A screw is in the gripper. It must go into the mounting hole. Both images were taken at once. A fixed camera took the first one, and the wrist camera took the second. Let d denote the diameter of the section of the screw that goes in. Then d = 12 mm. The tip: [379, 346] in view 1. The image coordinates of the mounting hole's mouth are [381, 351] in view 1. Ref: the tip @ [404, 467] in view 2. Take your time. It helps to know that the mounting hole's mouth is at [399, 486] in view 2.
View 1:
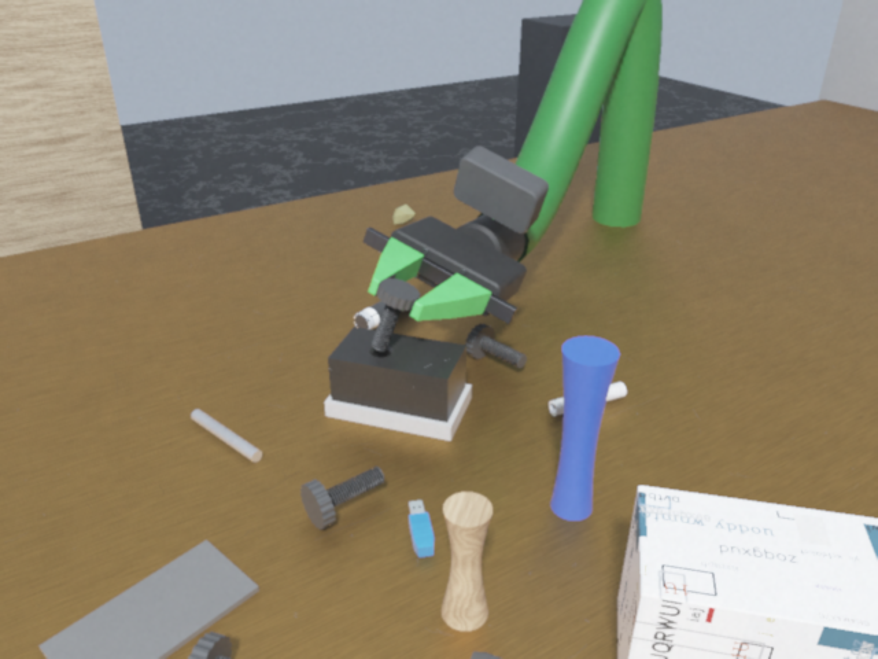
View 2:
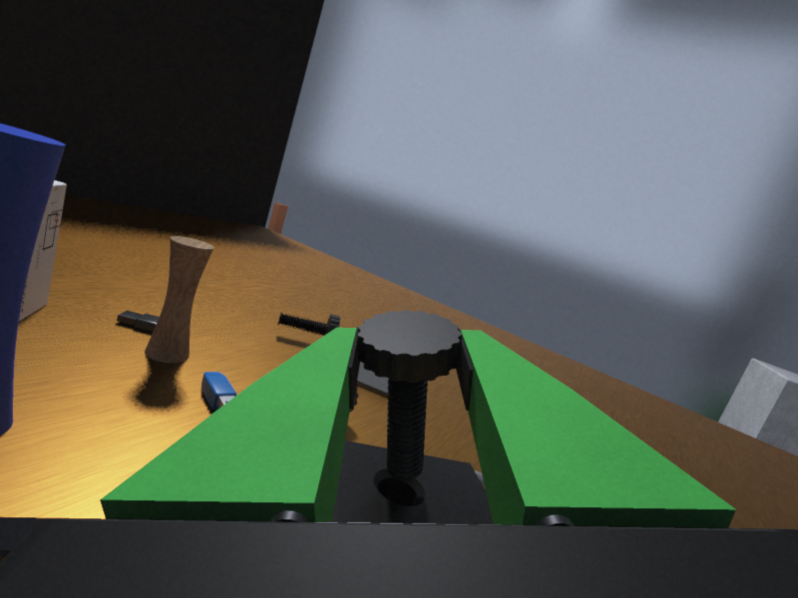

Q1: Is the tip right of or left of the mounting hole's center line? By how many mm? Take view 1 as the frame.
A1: left, 2 mm
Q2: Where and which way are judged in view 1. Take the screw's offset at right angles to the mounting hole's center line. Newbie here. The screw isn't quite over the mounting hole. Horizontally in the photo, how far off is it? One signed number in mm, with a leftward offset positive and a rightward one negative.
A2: +2 mm
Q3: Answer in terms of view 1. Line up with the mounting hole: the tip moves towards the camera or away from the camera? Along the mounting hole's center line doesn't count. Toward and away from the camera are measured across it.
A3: away
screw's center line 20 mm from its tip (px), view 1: [387, 323]
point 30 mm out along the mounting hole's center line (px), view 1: [380, 314]
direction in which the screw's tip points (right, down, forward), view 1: [-0.33, 0.82, 0.47]
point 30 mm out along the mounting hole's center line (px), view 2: [430, 402]
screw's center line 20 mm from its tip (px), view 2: [406, 415]
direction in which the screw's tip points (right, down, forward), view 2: [-0.02, 0.93, 0.36]
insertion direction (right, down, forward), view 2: [-0.31, 0.93, 0.20]
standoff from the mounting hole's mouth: 5 mm
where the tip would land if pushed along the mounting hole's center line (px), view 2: [399, 481]
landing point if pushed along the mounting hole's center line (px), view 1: [379, 352]
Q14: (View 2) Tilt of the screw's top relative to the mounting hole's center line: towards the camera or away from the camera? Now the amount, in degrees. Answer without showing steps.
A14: towards, 13 degrees
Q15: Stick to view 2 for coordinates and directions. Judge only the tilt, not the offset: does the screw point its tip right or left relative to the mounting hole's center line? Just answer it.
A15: right
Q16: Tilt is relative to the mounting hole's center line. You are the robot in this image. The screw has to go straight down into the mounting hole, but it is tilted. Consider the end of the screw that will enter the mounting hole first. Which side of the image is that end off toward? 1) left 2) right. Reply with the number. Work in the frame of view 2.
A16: 2
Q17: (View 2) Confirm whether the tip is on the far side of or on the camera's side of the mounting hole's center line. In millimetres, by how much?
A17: far side, 3 mm
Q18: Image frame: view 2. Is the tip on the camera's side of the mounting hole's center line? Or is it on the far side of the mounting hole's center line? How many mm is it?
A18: far side, 3 mm
